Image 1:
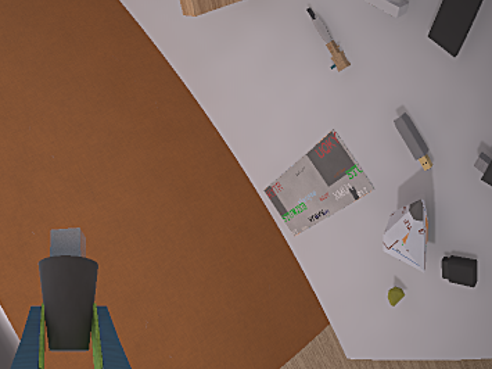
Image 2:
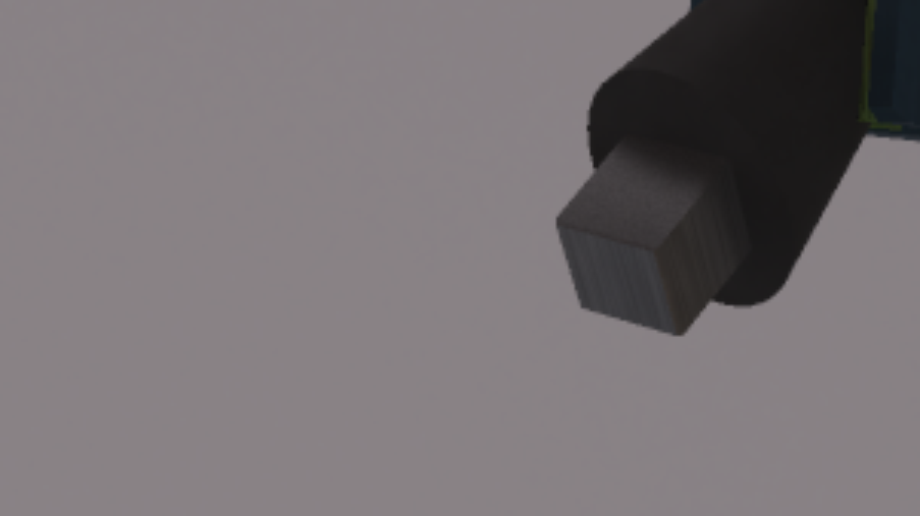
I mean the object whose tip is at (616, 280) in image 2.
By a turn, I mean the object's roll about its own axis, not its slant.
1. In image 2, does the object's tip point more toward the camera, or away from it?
Toward
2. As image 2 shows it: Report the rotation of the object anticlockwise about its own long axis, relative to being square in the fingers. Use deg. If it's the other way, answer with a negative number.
-13
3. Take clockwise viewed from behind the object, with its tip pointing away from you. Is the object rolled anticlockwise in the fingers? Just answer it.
Yes
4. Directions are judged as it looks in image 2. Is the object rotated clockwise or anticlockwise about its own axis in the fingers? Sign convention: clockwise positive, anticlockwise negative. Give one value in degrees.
13
